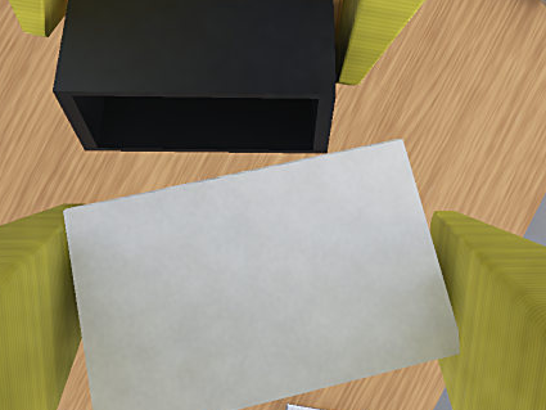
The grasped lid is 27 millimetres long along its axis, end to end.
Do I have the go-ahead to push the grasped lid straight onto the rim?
Not yet. Tilt the grasped lid's tail end 14° left and 8° towards the camera, pivoting on its leading end. Shift the grasped lid 5.7 mm left. Then slide it straight on.
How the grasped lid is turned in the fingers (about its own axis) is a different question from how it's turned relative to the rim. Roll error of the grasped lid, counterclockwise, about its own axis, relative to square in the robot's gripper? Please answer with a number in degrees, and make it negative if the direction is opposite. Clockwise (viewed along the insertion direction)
-1
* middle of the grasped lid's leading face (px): [238, 193]
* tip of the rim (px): [200, 125]
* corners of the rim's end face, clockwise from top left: [52, 91], [336, 94], [327, 153], [84, 150]
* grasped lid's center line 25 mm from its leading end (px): [278, 378]
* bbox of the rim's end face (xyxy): [52, 91, 336, 153]
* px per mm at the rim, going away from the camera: 3.2
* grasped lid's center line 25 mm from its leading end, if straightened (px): [230, 382]
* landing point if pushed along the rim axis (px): [240, 127]
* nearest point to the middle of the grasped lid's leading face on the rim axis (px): [196, 191]
